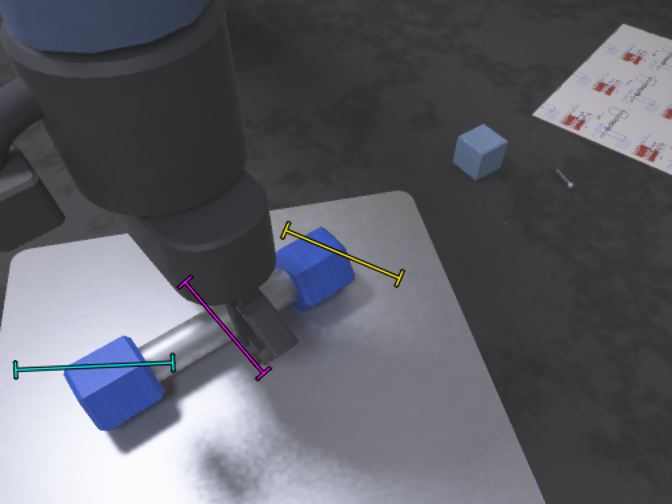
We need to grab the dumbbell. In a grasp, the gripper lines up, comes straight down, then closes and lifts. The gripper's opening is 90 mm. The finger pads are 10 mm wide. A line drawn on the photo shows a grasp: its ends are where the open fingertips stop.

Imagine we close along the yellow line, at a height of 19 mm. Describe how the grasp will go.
It slips out as the fingers close.
